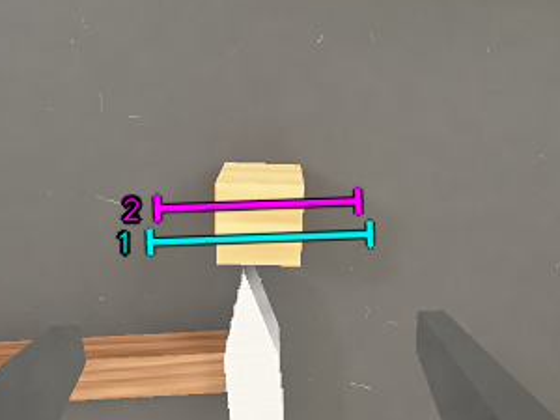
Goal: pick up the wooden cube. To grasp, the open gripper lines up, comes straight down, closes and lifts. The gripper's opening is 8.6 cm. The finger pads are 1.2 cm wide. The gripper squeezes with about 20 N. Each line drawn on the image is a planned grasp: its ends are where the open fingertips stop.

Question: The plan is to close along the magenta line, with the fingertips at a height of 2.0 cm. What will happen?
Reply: It's held firmly, and lifts cleanly.
